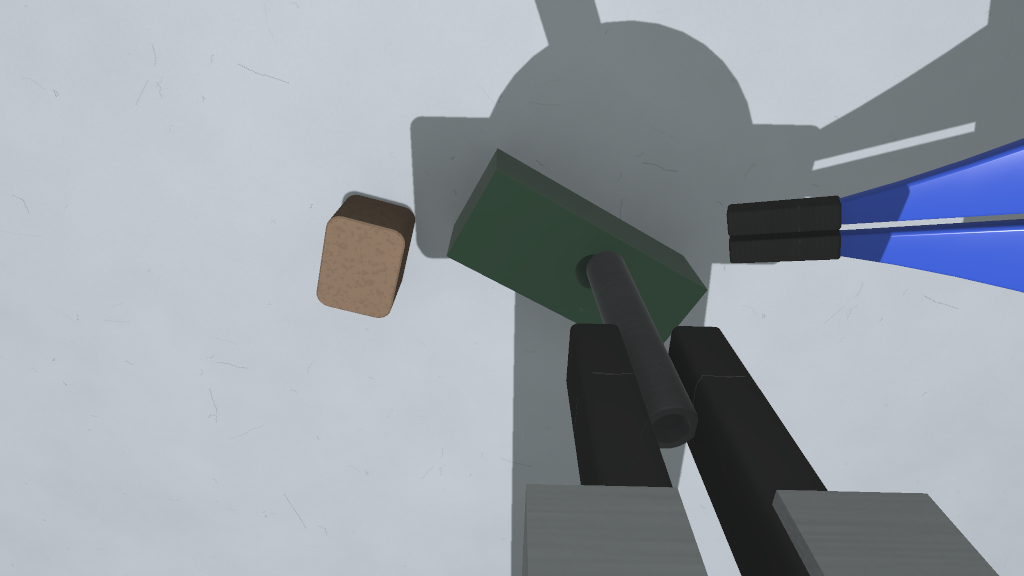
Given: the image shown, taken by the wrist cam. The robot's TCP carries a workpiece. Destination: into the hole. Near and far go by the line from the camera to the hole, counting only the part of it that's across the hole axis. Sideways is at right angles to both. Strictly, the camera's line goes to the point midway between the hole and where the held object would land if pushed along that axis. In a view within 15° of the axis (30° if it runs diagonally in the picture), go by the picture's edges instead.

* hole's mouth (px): (593, 271)
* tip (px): (605, 268)
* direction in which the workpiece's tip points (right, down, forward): [-0.05, -0.51, 0.86]
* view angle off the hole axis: 26°
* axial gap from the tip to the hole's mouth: 0.009 m
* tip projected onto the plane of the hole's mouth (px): (601, 256)

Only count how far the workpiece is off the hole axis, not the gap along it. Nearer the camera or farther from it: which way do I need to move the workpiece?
Farther from it.

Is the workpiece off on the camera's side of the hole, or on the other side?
the camera's side

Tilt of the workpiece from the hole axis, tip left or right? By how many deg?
left, 1°

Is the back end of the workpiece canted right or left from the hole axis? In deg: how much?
right, 1°

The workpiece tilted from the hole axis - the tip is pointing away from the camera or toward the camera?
toward

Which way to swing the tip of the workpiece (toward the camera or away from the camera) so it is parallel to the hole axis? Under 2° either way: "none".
away
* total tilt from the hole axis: 5°
